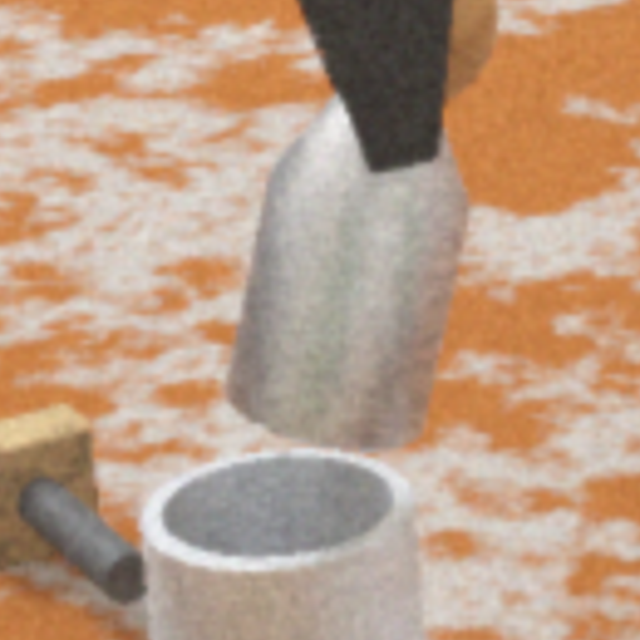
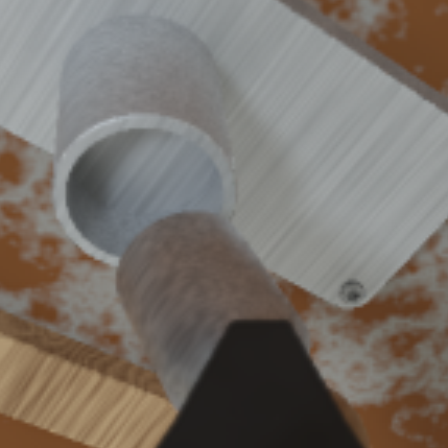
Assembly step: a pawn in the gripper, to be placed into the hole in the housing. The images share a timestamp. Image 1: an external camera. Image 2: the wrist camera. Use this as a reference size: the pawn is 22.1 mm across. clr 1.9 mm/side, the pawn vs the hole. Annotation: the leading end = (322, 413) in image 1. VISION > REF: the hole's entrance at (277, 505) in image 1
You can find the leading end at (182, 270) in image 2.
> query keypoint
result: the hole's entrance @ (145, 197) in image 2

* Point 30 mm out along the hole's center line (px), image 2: (149, 311)
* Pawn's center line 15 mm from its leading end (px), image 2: (214, 323)
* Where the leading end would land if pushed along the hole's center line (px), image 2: (178, 225)
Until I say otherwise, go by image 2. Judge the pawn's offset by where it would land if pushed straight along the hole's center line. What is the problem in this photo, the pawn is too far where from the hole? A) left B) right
B
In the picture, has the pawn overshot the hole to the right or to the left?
It has overshot to the right.
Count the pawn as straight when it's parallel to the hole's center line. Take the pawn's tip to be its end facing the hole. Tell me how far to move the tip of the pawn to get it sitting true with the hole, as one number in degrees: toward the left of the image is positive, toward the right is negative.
-16°
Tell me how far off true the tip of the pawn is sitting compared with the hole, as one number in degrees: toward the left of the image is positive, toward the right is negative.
16°
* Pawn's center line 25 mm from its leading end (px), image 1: (369, 195)
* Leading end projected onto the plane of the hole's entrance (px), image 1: (331, 521)
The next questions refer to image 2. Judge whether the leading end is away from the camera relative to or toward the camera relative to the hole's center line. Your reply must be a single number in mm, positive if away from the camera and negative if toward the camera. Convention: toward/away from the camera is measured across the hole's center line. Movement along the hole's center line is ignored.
5.8
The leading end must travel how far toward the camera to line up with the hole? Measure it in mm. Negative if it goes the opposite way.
5.8
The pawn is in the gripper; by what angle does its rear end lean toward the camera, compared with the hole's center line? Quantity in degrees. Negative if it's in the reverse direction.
2
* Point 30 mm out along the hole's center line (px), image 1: (256, 250)
